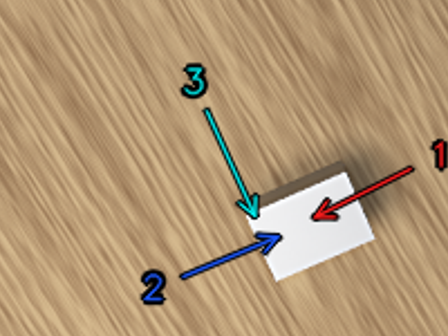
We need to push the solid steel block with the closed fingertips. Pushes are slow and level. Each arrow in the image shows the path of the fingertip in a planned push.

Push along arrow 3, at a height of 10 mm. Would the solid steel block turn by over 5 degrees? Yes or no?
Yes
